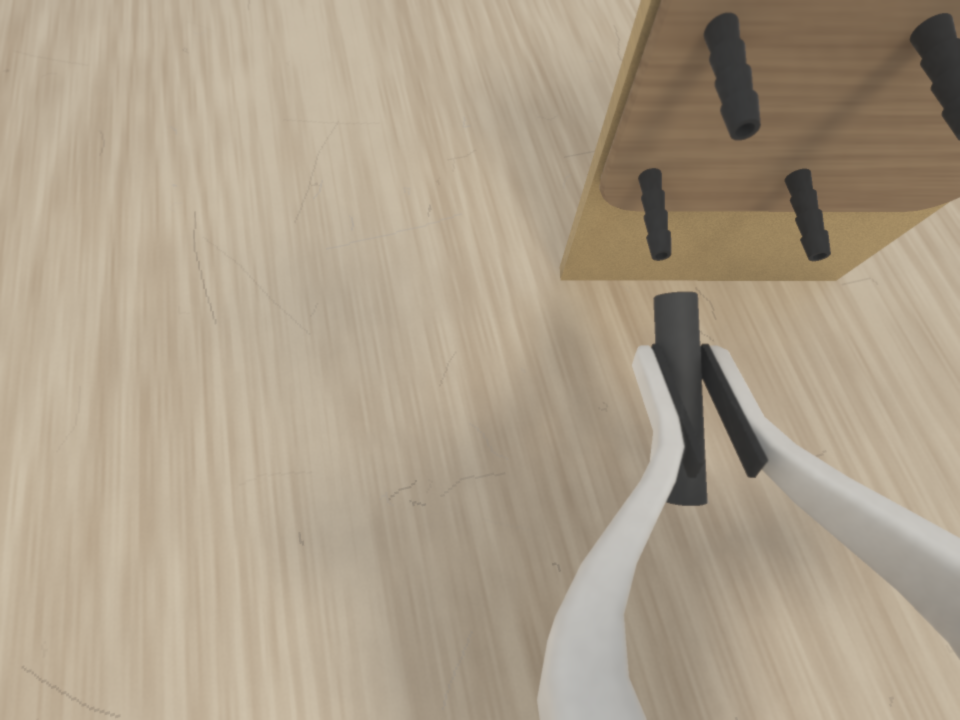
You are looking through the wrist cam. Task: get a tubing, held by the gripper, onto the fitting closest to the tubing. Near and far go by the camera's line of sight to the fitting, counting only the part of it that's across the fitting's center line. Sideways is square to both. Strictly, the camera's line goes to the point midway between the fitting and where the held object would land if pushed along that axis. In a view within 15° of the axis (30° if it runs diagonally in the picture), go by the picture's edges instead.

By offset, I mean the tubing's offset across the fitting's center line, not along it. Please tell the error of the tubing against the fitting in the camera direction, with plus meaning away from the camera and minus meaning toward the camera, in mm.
-4.3 mm
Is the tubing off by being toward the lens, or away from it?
Toward the lens, 4.3 mm.
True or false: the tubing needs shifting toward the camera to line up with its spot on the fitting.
False
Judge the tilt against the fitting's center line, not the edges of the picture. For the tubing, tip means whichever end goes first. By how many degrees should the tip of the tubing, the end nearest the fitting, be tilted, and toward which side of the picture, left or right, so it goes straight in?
5° to the left
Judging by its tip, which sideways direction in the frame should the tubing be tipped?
Left
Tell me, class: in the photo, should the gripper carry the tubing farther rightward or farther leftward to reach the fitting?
It should carry it farther leftward.
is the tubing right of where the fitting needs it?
yes
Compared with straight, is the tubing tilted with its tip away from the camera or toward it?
It's tilted with its tip toward the camera.
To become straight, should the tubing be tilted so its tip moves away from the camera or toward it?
It should be tilted so its tip moves away from the camera.
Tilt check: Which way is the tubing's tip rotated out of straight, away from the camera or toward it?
The tip is rotated 17° toward the camera.
